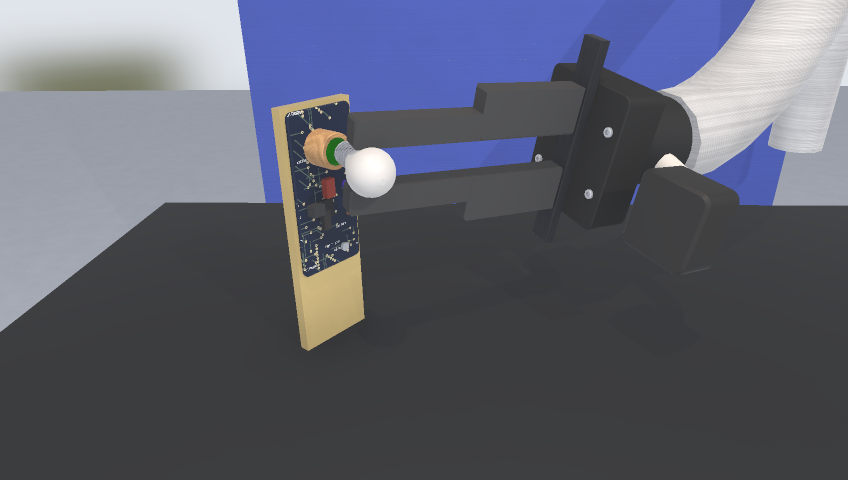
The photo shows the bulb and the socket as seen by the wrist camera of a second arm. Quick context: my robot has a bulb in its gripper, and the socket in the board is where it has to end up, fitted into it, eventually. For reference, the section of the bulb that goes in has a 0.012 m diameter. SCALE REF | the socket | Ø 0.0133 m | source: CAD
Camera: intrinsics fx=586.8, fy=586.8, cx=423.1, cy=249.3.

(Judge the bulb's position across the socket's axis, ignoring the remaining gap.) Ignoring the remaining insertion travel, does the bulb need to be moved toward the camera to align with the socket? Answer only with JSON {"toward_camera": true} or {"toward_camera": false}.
{"toward_camera": true}
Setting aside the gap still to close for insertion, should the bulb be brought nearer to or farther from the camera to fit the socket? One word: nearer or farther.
nearer
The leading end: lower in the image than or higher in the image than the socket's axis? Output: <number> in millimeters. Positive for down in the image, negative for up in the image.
-0.7
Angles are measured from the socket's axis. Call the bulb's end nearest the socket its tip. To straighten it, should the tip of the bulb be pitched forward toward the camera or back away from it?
The tip should be pitched forward toward the camera.
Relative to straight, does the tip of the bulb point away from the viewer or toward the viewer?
away
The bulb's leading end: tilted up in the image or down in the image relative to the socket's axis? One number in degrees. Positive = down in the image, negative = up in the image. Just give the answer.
-13
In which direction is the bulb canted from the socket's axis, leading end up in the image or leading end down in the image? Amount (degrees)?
13° up
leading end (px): (345, 152)
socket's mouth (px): (336, 151)
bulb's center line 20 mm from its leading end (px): (365, 167)
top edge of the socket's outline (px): (340, 137)
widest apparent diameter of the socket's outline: 29 px
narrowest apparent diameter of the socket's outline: 21 px
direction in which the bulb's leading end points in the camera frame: [-0.53, -0.46, 0.71]
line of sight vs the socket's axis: 43°
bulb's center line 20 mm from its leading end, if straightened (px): (376, 159)
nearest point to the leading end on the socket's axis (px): (343, 153)
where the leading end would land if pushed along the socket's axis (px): (339, 150)
